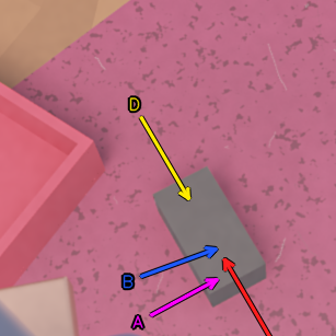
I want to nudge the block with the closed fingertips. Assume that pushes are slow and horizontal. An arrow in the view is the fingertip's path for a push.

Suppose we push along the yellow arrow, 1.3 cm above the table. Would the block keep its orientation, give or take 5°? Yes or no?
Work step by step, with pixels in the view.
The push goes from (141, 117) to (188, 198).
In the view, it goes mostly down.
The center of mass is at (209, 236).
The push's line passes through the center of mass.
Pushing down, through the center of mass, slides it with almost no turn.
Answer: Yes
